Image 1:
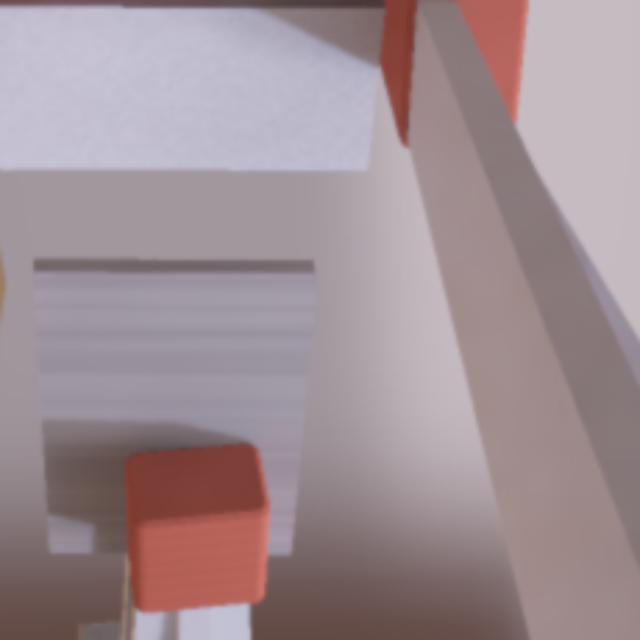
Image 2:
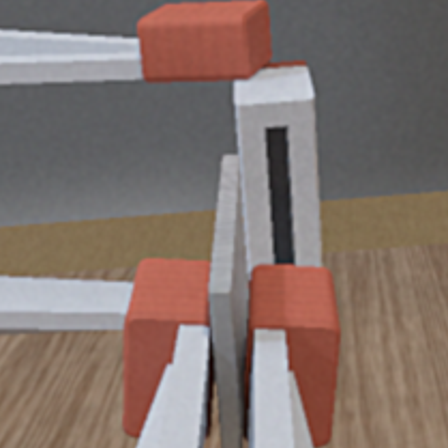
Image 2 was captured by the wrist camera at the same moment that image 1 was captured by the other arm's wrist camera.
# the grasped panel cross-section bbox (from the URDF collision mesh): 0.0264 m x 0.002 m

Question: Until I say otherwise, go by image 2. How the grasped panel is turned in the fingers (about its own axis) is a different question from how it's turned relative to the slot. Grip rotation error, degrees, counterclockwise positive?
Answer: +6°

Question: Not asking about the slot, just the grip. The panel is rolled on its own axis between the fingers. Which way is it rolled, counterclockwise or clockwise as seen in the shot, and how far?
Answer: Counterclockwise, 6°

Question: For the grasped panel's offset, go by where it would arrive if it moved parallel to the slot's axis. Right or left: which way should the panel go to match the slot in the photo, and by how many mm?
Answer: Right, 6.0 mm

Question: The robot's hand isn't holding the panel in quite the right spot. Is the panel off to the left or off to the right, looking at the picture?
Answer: It's off to the left.

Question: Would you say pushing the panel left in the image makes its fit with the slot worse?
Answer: Yes
